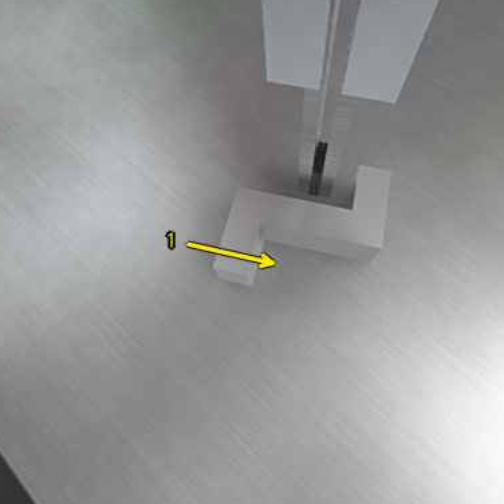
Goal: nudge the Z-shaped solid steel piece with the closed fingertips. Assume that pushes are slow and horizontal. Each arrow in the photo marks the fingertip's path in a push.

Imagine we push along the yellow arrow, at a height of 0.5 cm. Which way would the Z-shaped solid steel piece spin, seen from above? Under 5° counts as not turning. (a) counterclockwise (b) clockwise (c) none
a
